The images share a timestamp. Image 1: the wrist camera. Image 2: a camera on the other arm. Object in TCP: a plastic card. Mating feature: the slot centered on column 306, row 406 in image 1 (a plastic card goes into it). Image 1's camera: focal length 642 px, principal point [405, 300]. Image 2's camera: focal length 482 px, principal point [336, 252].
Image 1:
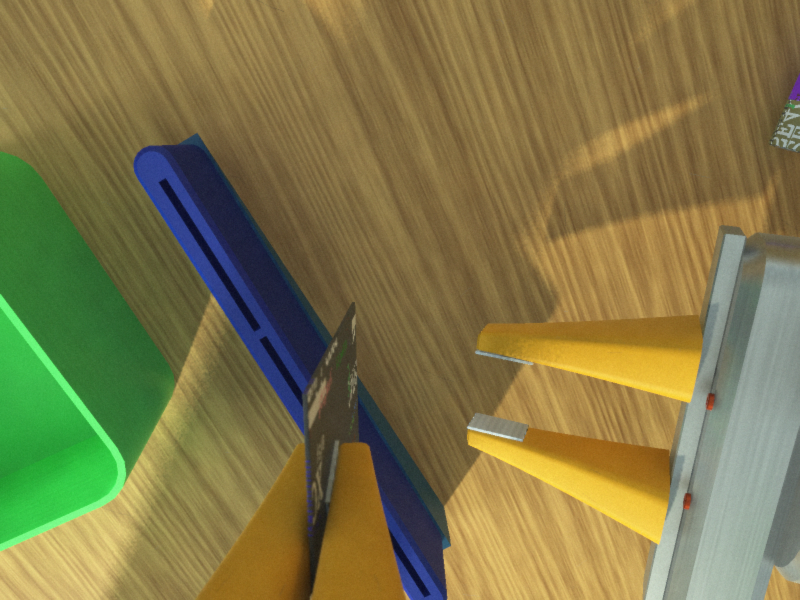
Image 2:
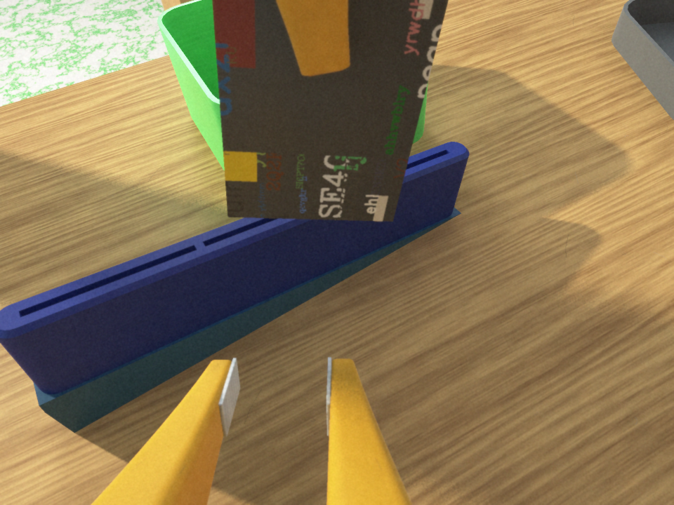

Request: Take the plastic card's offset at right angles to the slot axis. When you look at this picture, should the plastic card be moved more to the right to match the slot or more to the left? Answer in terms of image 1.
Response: left
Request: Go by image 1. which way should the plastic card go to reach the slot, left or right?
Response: left
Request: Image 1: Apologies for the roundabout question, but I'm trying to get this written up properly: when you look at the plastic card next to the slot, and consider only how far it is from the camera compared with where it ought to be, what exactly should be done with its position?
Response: Move it farther from the camera
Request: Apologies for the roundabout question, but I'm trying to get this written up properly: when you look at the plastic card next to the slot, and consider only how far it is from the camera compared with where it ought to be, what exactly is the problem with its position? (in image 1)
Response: It's too close to the camera
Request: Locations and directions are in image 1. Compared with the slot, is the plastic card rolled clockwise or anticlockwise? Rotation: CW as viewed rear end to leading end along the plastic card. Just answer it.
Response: Clockwise
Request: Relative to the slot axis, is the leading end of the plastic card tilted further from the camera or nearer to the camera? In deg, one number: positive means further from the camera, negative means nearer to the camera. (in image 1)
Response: 3
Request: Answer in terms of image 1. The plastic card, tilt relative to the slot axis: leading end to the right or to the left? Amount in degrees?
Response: Right, 2°
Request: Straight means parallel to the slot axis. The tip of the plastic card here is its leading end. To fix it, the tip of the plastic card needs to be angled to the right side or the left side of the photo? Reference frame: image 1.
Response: It needs to be angled to the left side.
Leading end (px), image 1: [356, 386]
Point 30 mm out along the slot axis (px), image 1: [291, 447]
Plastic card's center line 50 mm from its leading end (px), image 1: [336, 453]
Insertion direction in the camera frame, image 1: [-0.01, -0.25, 0.97]
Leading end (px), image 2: [312, 218]
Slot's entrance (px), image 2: [274, 217]
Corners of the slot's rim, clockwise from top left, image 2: [202, 241], [335, 191], [339, 195], [205, 246]
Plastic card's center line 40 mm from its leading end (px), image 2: [322, 107]
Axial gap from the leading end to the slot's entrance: 15.8 mm
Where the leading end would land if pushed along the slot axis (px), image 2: [311, 252]
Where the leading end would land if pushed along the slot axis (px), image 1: [359, 368]
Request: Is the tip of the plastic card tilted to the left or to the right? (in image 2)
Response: The tip is tilted to the left.
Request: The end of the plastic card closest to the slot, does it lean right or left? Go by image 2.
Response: It leans left.
